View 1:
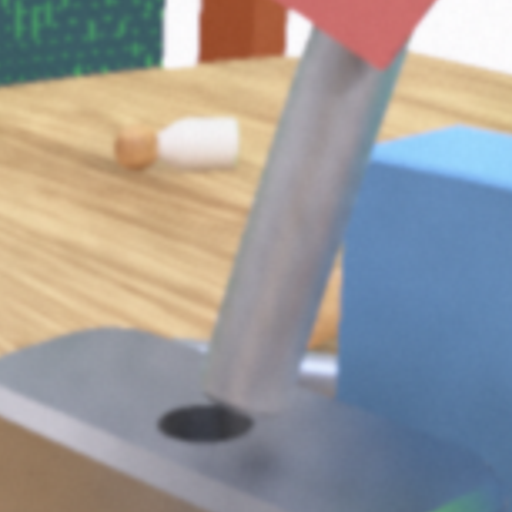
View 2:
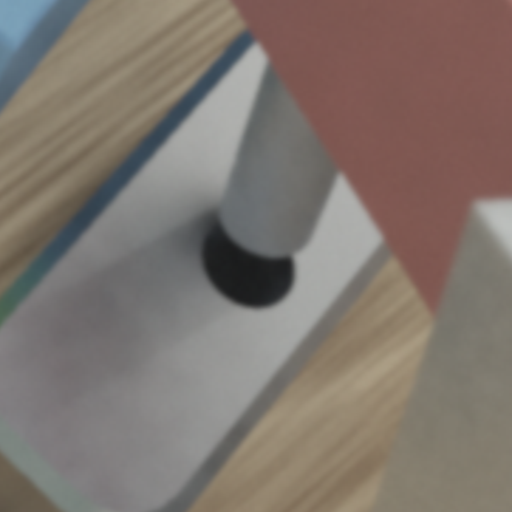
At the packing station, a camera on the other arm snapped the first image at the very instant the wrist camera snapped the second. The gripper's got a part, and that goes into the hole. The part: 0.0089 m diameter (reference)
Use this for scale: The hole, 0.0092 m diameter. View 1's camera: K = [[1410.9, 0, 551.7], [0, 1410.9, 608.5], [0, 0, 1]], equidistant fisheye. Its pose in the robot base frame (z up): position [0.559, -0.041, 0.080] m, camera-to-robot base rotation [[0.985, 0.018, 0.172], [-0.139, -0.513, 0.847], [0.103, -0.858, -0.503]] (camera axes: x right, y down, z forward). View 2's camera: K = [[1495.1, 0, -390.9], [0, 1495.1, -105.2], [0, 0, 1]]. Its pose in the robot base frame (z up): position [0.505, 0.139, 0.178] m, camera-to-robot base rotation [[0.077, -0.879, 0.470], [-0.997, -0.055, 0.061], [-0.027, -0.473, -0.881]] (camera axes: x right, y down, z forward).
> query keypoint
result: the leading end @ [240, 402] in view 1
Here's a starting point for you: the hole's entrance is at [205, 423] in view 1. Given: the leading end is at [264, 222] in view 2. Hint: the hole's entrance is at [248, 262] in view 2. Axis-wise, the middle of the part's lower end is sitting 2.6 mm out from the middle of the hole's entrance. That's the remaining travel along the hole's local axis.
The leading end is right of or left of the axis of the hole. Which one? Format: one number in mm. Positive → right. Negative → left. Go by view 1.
3.3

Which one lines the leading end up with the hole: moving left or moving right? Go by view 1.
left

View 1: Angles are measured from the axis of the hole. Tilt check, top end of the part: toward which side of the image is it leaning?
Right

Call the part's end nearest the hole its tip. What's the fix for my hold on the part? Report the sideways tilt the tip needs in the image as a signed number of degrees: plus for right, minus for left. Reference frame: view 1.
16°

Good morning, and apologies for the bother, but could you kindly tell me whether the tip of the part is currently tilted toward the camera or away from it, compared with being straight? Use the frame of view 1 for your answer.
Toward

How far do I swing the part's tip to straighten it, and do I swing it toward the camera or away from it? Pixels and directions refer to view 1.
5°, away from the camera

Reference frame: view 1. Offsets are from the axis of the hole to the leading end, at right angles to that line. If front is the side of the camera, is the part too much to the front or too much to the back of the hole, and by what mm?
Too much to the front, 1.3 mm.

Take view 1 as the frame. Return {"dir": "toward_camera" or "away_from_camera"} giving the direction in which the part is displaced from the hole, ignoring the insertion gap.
{"dir": "toward_camera"}

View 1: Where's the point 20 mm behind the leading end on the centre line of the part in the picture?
[305, 198]

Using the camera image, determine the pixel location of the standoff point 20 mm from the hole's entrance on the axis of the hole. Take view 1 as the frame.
[207, 218]

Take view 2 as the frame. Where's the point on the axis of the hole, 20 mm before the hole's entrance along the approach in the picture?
[327, 204]

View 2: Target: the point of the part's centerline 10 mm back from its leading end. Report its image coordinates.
[285, 166]

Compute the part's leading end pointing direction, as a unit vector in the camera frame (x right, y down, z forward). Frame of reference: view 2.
[0.11, 0.69, 0.71]

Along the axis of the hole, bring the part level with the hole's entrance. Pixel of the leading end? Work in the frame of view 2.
[255, 229]

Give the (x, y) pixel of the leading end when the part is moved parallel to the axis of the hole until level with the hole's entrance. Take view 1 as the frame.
[240, 428]

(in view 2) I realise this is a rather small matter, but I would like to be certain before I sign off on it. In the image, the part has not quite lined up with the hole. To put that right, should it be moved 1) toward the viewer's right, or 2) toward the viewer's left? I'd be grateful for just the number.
2

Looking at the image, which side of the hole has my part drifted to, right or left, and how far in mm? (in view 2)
Right, 1.3 mm

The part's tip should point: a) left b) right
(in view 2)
a

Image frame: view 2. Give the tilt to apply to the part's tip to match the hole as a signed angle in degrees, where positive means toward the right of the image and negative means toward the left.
-5°
